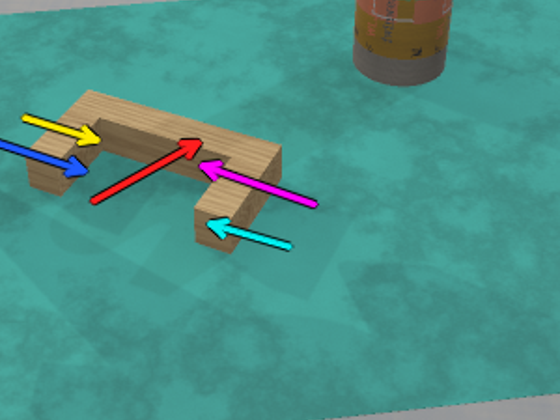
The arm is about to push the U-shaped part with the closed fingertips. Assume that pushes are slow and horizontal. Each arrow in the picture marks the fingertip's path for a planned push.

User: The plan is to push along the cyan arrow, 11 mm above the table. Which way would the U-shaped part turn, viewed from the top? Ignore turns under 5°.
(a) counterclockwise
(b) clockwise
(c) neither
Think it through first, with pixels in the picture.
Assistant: The push goes from (289, 246) to (210, 224).
In the picture, it goes mostly left.
The center of mass is at (161, 156).
The push's line passes below the center of mass.
Pushing left, below the center of mass, turns it clockwise.
Answer: b
